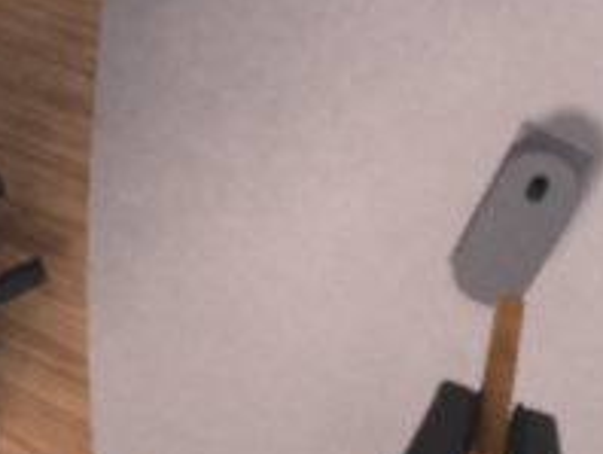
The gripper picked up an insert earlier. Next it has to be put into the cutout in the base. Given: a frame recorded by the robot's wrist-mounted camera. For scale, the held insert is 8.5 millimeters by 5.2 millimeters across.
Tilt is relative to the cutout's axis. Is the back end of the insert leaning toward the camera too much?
No
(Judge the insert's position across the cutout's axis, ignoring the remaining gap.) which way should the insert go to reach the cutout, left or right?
right
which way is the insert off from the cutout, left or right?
left
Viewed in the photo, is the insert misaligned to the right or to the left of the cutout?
Left
